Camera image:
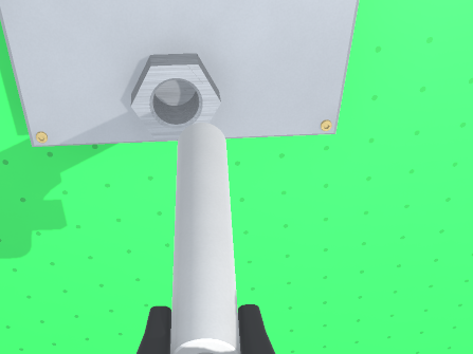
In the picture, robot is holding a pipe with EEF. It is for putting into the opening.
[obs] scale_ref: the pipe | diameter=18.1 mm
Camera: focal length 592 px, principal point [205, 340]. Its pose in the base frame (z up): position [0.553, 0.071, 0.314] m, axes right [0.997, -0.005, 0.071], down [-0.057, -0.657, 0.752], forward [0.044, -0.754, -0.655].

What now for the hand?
Swing the pipe's back end 3° to the right, pivoting on its tip. Move the pipe 8 mm to the left and 4 mm toward the viewer. Then guide it straight in.
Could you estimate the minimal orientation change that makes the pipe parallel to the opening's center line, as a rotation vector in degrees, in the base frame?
[0, 3, 0]
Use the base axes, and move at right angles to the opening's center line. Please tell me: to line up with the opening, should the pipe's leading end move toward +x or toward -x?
-x
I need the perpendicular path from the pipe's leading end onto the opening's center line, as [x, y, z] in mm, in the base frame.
[-8.4, 3.7, 0.0]
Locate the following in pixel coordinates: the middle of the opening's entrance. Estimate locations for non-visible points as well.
[176, 104]
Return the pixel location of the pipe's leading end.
[201, 145]
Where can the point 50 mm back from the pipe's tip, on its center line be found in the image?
[203, 229]
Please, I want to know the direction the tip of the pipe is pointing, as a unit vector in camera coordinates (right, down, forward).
[-0.01, -0.75, 0.66]
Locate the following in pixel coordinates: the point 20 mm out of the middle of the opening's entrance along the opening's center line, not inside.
[178, 131]
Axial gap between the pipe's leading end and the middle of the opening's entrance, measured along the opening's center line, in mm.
24 mm
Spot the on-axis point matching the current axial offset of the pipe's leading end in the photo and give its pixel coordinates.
[178, 137]
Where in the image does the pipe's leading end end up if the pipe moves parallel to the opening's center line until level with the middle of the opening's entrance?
[197, 112]
